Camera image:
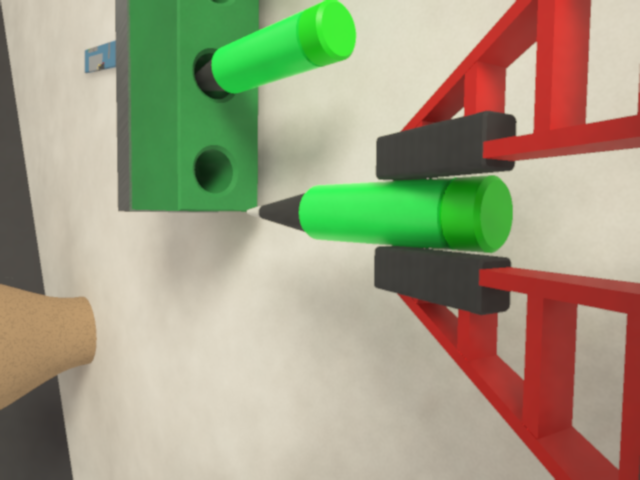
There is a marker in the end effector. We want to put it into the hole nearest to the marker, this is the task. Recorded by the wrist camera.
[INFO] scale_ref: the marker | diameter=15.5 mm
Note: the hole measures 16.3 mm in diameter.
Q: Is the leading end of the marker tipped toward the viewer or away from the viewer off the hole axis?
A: away

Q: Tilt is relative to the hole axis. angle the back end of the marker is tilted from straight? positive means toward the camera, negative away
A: +2°

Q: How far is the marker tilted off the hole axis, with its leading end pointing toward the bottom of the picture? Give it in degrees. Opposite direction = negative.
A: +1

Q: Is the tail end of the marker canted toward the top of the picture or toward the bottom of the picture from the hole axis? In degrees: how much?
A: 1° up

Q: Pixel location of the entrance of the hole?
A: [216, 171]

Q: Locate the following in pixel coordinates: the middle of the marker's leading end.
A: [248, 212]

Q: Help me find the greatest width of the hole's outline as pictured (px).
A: 45

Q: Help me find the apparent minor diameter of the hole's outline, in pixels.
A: 38

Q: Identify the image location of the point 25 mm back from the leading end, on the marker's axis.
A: [295, 212]

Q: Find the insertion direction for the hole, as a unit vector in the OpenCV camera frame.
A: [-0.70, -0.06, 0.71]

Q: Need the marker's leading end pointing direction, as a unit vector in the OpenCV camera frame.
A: [-0.67, -0.05, 0.74]

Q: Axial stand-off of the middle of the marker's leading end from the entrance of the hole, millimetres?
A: 19.5 mm

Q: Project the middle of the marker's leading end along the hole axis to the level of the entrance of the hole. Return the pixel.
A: [218, 211]

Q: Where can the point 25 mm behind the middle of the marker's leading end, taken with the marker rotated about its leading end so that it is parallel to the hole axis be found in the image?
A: [297, 213]

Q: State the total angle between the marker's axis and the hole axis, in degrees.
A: 2
